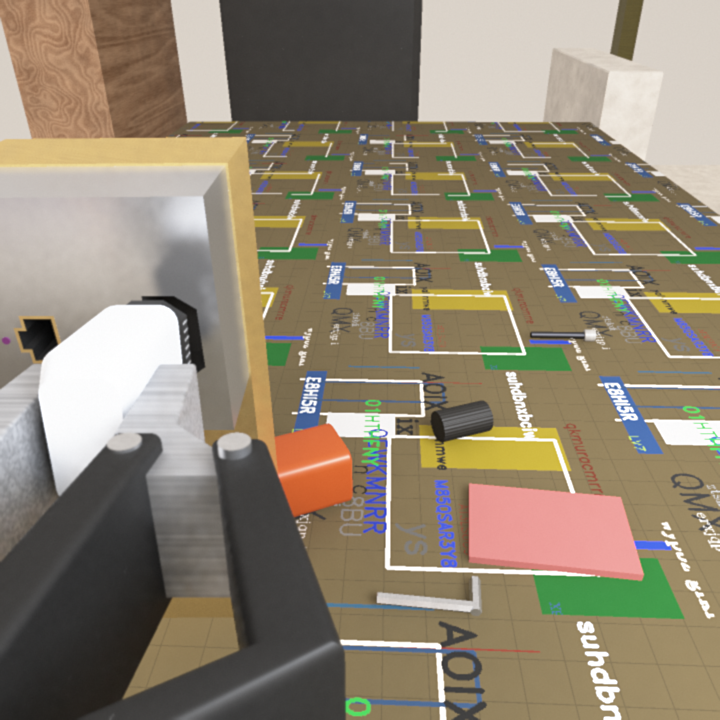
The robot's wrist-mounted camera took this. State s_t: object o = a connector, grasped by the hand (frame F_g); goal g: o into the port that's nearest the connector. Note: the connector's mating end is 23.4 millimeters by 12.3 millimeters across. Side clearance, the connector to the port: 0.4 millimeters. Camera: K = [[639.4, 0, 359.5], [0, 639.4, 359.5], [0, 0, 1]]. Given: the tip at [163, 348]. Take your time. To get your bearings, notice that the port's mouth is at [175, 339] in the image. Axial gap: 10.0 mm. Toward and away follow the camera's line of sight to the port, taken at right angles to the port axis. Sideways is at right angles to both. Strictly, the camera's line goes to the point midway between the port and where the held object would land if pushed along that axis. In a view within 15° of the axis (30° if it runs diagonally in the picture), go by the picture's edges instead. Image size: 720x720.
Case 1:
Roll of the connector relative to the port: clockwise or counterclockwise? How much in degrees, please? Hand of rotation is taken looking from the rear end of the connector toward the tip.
0°
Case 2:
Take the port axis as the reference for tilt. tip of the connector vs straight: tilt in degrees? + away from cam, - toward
+10°
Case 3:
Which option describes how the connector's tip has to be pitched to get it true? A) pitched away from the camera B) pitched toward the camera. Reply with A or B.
B
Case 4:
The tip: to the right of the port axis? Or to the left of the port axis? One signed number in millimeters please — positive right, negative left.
-2
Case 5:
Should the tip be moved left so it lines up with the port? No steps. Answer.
no
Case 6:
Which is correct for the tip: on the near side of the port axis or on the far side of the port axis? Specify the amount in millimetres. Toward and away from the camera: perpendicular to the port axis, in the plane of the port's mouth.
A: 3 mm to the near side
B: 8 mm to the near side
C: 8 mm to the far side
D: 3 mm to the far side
A
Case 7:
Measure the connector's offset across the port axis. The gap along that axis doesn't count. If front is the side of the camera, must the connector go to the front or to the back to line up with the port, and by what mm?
To the back, 3 mm.
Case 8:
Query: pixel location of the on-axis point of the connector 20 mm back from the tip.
[138, 379]
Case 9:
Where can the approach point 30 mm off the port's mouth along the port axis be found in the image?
[140, 407]
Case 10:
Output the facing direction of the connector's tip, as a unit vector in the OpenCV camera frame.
[-0.03, -0.34, 0.94]
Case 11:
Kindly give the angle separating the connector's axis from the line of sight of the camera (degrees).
24°
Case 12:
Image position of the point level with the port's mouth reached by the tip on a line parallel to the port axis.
[174, 328]
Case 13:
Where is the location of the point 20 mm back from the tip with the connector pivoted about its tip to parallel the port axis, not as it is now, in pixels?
[138, 395]
